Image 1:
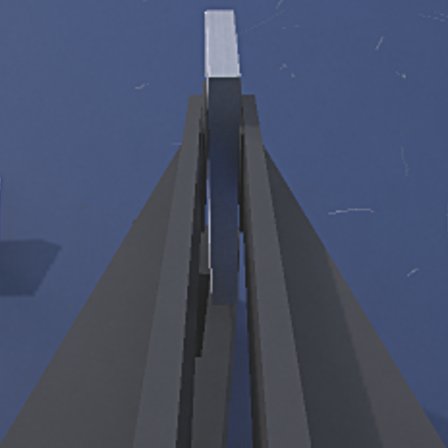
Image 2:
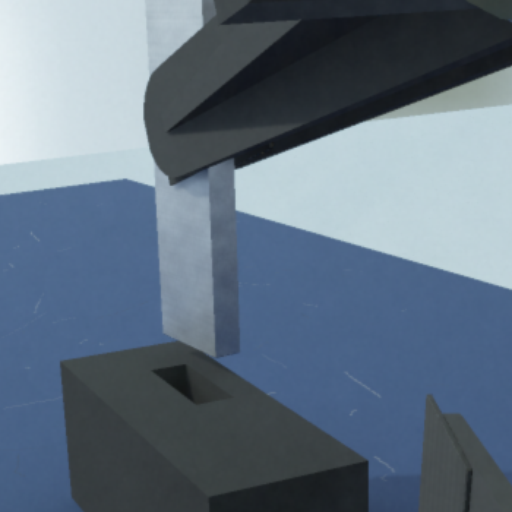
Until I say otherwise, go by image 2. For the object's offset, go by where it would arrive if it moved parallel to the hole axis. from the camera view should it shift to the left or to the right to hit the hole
to the left
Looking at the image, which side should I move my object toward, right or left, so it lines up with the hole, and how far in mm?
Left, 2.0 mm
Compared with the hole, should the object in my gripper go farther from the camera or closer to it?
It should go closer to the camera.
